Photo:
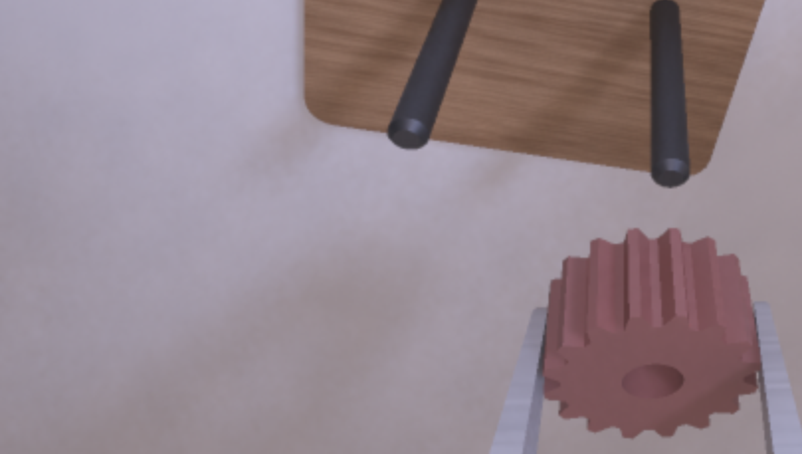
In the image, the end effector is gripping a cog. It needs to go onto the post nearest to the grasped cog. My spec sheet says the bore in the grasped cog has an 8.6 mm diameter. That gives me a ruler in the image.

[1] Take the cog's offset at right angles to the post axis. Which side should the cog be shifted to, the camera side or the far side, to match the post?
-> The far side, 1 mm.
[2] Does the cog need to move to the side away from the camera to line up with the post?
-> Yes
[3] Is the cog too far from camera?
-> No
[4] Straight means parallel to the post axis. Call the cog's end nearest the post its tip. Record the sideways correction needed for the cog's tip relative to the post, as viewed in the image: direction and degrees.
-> Right, 2°
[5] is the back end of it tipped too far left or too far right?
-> right
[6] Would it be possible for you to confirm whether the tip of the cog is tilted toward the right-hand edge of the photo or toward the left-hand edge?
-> It is tilted toward the left-hand edge.
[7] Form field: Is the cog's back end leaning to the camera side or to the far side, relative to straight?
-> The back end leans 3° to the far side.
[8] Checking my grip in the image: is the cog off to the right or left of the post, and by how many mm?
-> Left, 4 mm
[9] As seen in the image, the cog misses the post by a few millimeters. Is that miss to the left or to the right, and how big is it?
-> To the left, 4 mm
